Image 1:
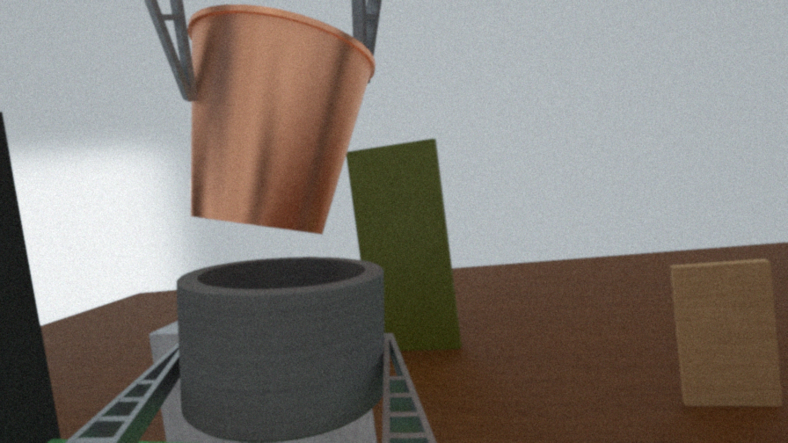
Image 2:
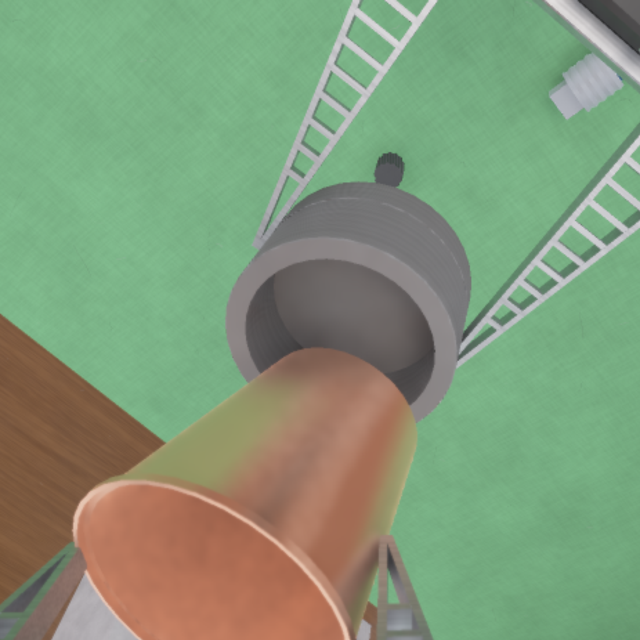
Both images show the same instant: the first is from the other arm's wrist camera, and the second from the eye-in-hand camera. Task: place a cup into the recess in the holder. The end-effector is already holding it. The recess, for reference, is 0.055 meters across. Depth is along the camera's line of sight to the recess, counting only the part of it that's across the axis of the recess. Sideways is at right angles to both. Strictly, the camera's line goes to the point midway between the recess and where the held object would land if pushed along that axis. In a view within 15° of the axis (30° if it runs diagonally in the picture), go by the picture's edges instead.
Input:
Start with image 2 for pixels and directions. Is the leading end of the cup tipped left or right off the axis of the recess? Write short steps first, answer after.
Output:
Leading end at (339, 417)
50 mm back along its center line: (243, 552)
If it were straight, that would be at (283, 560)
The difference has a component of 40.3 px left
At about 4.55 px/mm, that's 40.3 / 4.55 = 8.9 mm
Its rear end leans asin(8.9 / 50) = 10° that way, so its leading end points right
Final answer: Right
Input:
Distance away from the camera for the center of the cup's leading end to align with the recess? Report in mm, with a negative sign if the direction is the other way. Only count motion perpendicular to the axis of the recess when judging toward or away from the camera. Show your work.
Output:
Image 2: leading end at (339, 417), recess at (338, 346)
Image 1: leading end at (258, 225), recess at (284, 271)
Let g be the gap along the axis, d the offset away from image 2's camera, and s the offset to the right in image 2
s ≈ 8.0 mm
In image 2 it looks 17.7 mm out along the axis: 0.59 g + 0.8 d - 0.03 s = 17.7
In image 1 it looks 16.6 mm out along the axis: 0.99 g + 0.17 d - 0.01 s = 16.6
Solving: g = 14.9 mm, d = 11.4 mm
Final answer: -11.4
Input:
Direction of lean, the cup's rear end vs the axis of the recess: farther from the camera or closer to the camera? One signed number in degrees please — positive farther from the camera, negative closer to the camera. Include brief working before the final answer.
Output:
If it were straight, the cup would be seen about 41° from end-on
It's seen about 47° from end-on
Its rear end leans 47 - 41 = 6° farther from the camera, so its leading end points closer to the camera
Final answer: +6
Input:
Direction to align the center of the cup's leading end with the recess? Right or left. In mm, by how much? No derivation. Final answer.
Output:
Left, 8.0 mm
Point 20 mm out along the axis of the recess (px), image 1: (282, 212)
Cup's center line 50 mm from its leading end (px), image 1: (279, 89)
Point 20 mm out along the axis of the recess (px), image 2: (319, 388)
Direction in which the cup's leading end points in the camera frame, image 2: [0.36, -0.51, 0.78]
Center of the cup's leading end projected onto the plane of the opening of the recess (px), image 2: (352, 385)
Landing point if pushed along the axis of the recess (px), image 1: (260, 267)
